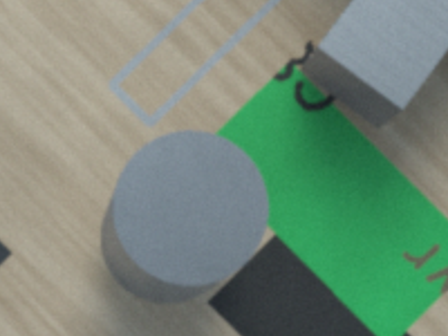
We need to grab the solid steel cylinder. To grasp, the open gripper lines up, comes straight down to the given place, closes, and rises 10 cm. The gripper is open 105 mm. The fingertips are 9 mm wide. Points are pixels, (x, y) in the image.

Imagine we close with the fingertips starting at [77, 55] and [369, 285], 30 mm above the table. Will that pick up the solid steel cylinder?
No
